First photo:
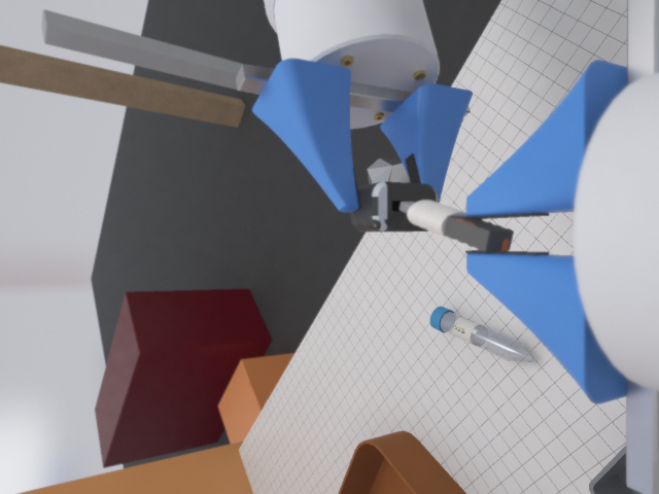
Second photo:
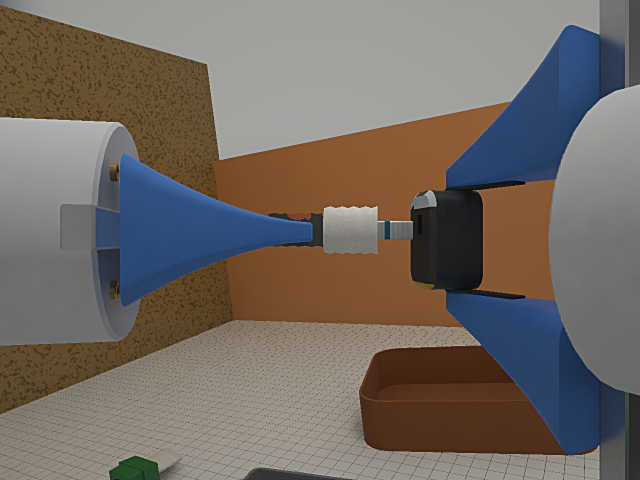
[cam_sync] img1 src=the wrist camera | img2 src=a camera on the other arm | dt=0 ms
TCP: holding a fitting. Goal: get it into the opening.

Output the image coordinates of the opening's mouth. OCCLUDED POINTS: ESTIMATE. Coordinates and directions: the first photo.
(398, 206)

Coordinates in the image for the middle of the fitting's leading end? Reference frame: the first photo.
(406, 206)

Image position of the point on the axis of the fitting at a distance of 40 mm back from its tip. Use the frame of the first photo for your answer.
(489, 237)

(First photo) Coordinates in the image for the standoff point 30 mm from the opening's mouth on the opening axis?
(458, 200)

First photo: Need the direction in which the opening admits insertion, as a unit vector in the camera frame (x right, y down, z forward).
[-0.48, -0.01, 0.88]

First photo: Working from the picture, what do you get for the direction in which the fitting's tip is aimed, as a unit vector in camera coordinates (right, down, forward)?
[-0.46, -0.29, 0.84]

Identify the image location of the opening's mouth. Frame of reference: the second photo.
(419, 224)

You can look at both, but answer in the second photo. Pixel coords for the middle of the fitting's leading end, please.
(412, 230)

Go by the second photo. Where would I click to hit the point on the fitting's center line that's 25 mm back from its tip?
(330, 230)

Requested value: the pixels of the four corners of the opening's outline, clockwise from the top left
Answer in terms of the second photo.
(417, 215), (422, 214), (422, 234), (417, 234)

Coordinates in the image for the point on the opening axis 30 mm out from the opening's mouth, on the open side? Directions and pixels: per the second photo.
(322, 224)

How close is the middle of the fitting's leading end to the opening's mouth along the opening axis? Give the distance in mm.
2.3 mm

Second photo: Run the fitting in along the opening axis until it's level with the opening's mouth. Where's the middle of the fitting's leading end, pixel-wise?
(419, 230)

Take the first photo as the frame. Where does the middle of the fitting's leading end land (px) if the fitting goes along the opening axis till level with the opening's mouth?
(402, 206)

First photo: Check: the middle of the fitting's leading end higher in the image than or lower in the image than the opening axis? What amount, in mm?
lower, 0.3 mm

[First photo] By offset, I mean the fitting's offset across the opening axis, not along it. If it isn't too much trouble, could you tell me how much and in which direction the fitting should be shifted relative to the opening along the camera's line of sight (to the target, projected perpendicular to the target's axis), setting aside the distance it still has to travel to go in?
1.7 mm toward the camera

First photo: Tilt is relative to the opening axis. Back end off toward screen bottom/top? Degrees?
Toward screen bottom, 16°

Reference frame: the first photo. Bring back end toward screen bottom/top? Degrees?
Toward screen top, 16°

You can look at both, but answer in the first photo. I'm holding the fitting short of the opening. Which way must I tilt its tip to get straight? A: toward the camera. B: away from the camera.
A

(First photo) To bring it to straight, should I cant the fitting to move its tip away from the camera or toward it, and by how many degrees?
Tip toward the camera, 2°

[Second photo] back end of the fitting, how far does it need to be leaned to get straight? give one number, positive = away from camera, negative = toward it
-16°

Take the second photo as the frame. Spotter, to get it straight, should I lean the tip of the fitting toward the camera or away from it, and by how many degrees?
Away from the camera, 16°
